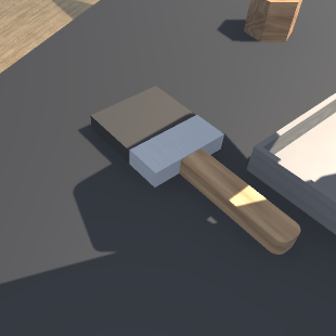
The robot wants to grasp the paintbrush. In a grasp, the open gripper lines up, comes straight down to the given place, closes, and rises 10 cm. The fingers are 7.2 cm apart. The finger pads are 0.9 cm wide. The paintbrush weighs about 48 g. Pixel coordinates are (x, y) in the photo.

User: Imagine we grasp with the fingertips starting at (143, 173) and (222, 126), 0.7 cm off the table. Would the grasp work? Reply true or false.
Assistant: true
